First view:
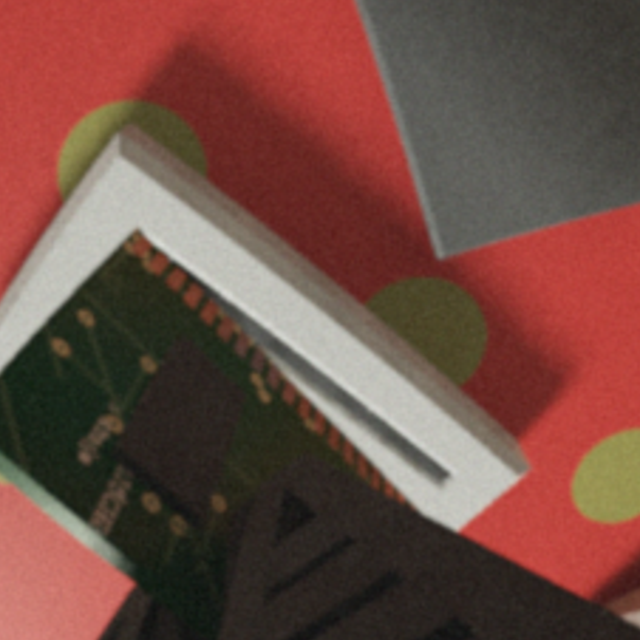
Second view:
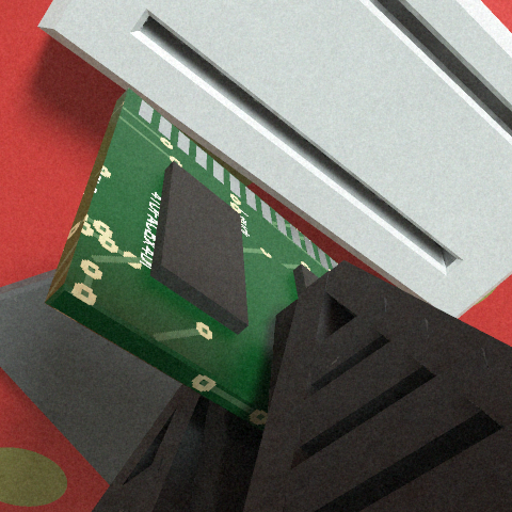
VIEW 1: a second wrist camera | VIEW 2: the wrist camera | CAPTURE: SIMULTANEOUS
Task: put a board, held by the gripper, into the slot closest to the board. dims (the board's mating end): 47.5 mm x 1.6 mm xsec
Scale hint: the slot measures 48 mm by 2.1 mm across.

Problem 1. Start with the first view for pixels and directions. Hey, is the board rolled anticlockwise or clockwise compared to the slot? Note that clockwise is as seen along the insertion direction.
clockwise
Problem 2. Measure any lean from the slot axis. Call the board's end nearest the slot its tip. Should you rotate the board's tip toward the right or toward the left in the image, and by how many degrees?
Toward the left, 7.7°
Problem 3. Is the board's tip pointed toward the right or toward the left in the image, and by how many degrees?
Toward the right, 7.7°
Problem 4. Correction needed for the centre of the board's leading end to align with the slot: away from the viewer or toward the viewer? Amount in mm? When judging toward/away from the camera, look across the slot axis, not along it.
3.2 mm away
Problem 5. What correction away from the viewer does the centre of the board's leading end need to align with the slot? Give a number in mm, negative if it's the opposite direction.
3.2
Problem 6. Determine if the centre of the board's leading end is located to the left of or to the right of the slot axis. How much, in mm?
0.7 mm right
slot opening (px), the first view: (306, 371)
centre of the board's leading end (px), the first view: (317, 415)
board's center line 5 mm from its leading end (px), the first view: (312, 445)
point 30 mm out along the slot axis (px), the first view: (318, 546)
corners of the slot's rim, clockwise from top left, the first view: (140, 235), (454, 476), (442, 486), (129, 250)
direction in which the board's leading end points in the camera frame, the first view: [0.08, -0.60, 0.80]
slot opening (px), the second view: (317, 160)
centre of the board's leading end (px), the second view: (312, 251)
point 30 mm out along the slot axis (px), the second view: (316, 314)
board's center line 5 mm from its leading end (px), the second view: (319, 277)
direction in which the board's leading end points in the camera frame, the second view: [-0.18, -0.56, 0.81]
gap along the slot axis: 15.2 mm
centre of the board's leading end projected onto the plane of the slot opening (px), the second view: (313, 184)
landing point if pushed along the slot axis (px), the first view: (311, 345)
